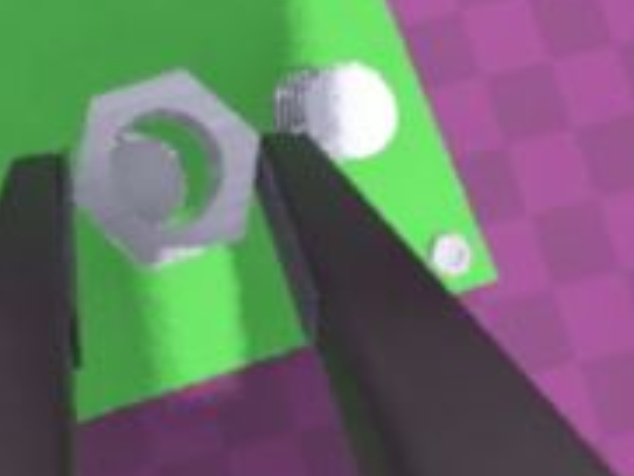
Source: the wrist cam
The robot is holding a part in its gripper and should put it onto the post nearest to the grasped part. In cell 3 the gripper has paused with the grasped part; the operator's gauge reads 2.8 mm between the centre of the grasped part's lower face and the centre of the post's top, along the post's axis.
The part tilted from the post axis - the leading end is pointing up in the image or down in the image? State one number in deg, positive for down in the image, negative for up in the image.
8
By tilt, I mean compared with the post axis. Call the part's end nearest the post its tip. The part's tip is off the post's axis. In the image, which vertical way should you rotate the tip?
Up
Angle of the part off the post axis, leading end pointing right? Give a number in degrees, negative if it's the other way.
-2
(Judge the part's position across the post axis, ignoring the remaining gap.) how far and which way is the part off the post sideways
2.0 mm right
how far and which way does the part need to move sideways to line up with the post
2.0 mm left
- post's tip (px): (139, 182)
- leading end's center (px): (156, 172)
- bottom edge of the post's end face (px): (140, 230)
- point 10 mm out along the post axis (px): (143, 189)
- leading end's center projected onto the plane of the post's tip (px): (155, 171)
